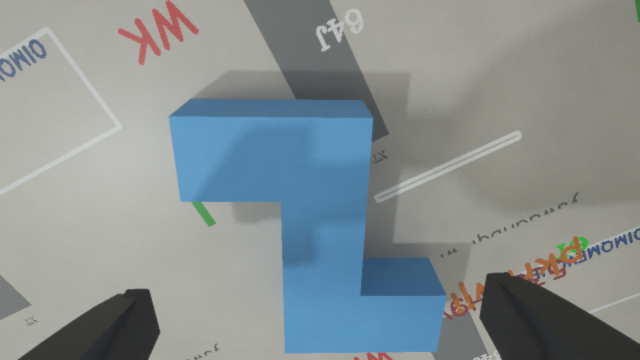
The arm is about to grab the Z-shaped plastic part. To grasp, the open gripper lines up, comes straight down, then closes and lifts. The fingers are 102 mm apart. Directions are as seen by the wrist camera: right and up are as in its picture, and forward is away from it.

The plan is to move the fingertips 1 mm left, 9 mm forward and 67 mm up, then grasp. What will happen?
It's held firmly, and lifts cleanly.

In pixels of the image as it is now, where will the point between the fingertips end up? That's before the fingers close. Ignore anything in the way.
(315, 94)

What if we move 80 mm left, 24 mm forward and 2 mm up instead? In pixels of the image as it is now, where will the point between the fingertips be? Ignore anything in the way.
(105, 276)

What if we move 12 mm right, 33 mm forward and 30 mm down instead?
(348, 352)
